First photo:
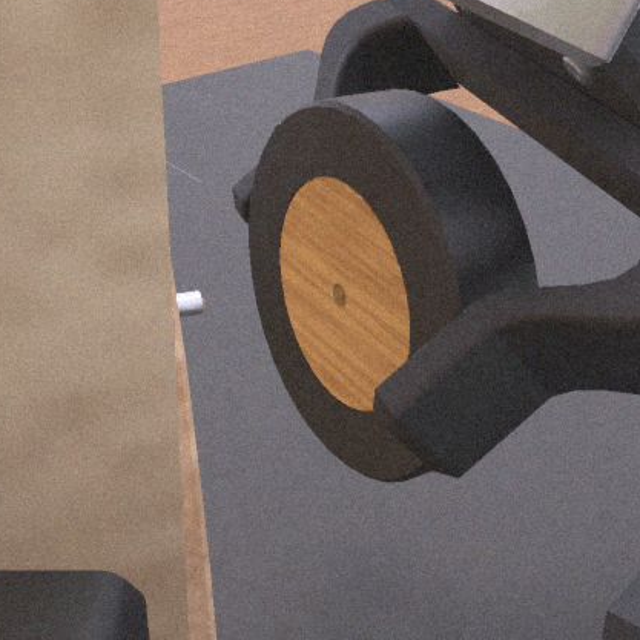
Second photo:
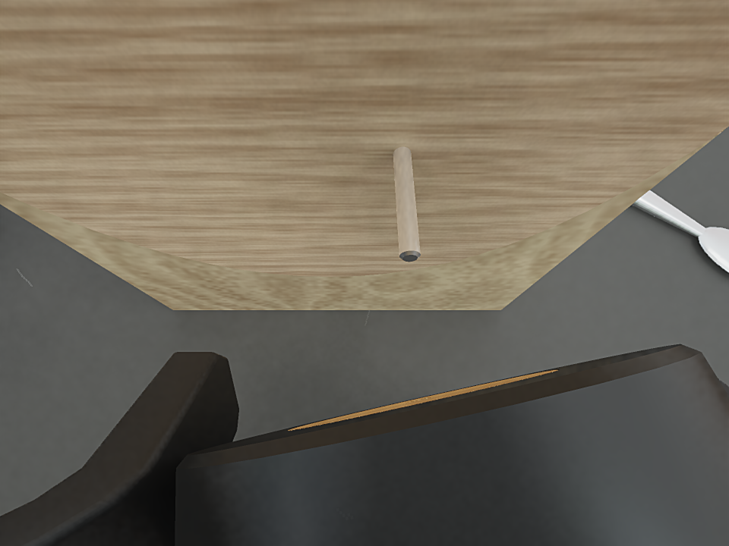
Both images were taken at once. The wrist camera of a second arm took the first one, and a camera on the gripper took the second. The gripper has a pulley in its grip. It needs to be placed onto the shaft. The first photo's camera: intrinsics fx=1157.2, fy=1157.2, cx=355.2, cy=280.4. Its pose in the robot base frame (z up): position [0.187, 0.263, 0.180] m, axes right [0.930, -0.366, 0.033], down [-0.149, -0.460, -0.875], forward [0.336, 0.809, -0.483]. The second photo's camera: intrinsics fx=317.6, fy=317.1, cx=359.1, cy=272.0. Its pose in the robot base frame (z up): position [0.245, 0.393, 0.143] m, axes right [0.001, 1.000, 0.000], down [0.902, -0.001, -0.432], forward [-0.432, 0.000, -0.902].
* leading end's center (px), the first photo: [339, 295]
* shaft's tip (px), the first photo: [203, 301]
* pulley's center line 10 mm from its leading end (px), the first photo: [394, 281]
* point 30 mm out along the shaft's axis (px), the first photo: [398, 270]
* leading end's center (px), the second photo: [418, 400]
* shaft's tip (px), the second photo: [410, 258]
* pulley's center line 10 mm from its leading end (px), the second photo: [440, 484]
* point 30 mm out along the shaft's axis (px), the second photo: [427, 484]
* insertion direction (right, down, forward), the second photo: [0.00, -0.90, 0.43]
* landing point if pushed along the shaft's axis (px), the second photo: [408, 265]
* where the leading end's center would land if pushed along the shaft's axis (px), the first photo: [203, 317]

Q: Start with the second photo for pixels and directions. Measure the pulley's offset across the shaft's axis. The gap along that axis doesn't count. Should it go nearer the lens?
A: Yes

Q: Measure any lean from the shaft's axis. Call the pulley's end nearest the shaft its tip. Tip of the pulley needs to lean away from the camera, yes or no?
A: Yes

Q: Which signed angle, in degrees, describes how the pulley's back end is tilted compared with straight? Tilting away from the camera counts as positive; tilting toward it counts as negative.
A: +5°

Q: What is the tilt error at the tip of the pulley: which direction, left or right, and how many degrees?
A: Left, 11°

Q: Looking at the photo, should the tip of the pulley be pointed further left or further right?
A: It should be pointed further right.

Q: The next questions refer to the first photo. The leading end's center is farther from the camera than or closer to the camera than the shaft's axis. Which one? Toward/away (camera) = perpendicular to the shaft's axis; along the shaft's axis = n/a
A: farther

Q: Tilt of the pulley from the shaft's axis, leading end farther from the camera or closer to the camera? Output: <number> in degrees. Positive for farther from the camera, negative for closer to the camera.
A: -11
